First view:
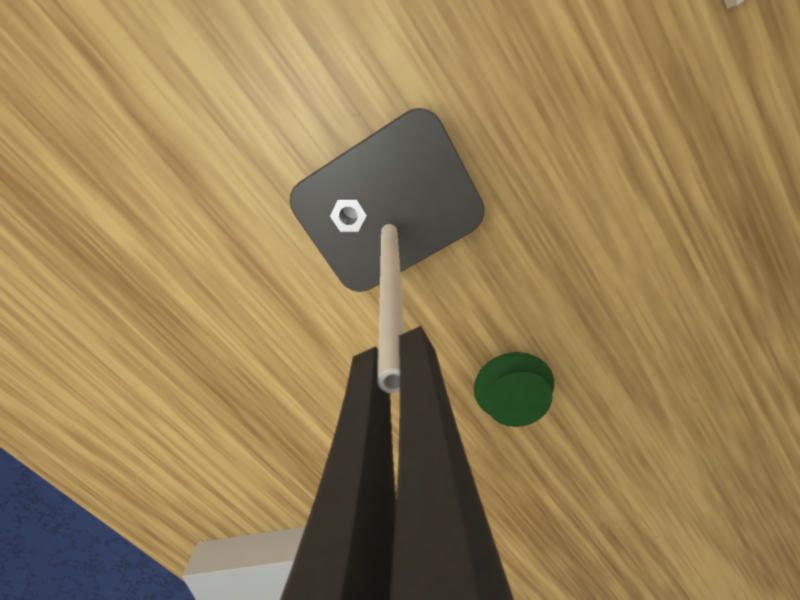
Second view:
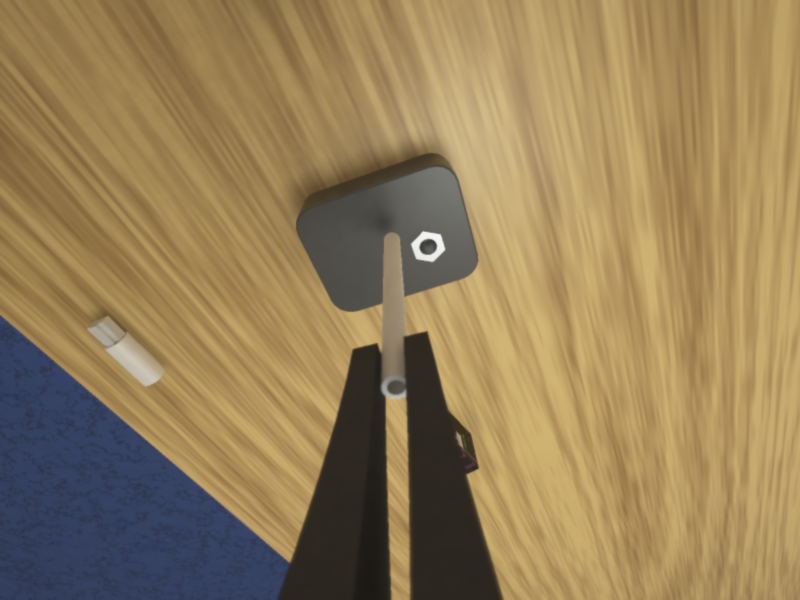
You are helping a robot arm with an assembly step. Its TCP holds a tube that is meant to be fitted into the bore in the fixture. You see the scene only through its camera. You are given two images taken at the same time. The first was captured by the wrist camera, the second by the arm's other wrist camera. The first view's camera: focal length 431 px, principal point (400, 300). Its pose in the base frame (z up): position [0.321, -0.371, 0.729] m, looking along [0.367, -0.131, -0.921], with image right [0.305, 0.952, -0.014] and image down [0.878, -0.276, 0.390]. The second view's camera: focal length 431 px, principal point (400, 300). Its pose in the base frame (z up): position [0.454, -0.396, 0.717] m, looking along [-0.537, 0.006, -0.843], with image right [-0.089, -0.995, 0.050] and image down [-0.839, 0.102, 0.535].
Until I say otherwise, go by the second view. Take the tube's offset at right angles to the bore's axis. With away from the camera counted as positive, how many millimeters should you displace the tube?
13 mm
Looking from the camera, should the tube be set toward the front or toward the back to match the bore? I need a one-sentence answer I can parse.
It should be set toward the back.
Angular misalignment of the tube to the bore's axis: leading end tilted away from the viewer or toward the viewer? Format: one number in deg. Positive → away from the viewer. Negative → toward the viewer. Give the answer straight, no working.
5.6
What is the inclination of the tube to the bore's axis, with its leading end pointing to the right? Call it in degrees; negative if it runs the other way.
0.4
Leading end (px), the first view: (389, 231)
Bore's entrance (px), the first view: (348, 215)
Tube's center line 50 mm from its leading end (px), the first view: (390, 275)
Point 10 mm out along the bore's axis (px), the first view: (345, 220)
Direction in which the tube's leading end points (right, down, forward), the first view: [-0.03, -0.47, 0.88]
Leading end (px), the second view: (391, 239)
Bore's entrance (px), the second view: (428, 247)
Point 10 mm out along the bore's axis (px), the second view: (430, 255)
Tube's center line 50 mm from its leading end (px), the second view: (393, 282)
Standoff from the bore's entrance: 12 mm
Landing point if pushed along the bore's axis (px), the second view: (391, 230)
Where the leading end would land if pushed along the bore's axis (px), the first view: (390, 226)
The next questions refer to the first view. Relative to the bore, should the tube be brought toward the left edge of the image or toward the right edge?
It should be brought toward the left edge.
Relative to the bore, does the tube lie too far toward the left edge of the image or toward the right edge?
It lies too far toward the right edge.
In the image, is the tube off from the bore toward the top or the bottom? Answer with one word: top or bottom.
bottom
